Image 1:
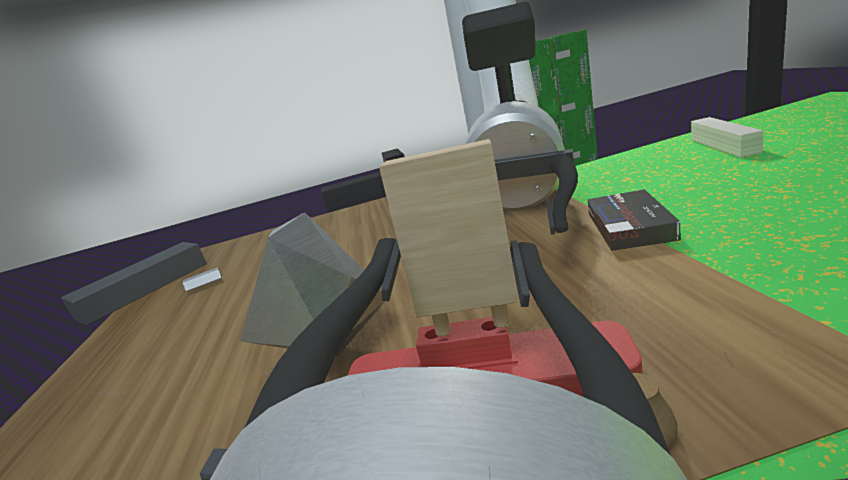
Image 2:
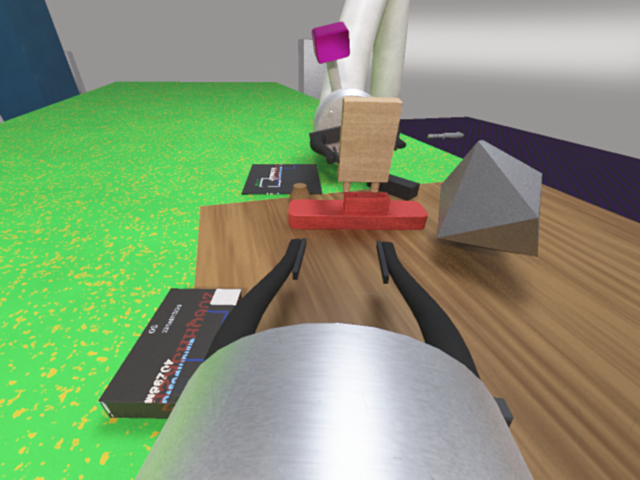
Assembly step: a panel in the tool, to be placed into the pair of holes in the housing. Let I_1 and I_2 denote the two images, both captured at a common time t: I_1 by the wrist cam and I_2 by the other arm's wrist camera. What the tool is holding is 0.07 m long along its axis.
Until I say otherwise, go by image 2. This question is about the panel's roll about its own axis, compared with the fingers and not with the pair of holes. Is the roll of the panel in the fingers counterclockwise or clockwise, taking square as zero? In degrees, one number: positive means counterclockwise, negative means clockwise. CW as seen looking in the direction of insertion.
-2
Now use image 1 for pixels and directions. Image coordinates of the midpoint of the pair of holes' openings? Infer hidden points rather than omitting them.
[460, 329]
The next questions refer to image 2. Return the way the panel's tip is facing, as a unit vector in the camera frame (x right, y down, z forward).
[-0.03, 0.78, 0.62]
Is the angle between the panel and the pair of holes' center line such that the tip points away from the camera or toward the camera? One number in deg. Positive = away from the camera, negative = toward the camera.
6
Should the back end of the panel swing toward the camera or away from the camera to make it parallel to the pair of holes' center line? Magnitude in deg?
6 deg away
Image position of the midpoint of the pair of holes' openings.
[366, 195]
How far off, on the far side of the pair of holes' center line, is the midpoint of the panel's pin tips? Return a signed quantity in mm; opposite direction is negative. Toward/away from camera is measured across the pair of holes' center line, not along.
3
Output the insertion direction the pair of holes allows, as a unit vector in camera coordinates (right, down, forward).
[-0.03, 0.84, 0.54]
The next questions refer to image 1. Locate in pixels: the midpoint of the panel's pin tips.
[472, 328]
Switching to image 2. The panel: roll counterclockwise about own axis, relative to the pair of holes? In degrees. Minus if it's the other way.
0
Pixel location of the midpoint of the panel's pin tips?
[360, 190]
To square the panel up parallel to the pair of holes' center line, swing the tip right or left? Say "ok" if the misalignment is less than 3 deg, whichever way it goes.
ok
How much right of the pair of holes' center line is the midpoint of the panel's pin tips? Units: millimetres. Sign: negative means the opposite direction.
-6
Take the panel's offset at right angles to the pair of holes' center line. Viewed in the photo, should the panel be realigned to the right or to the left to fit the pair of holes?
Right
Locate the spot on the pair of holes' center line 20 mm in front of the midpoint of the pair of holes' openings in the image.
[369, 171]
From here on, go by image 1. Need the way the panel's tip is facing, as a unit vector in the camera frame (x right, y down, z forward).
[0.22, 0.94, 0.27]
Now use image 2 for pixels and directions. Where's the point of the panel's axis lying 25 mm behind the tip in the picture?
[364, 162]
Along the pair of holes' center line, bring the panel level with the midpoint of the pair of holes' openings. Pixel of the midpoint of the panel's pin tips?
[360, 193]
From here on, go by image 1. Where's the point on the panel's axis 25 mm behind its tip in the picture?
[460, 270]
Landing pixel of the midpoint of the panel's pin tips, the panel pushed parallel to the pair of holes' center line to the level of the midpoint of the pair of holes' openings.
[473, 333]
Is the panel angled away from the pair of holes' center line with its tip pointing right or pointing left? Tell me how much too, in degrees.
1 deg left
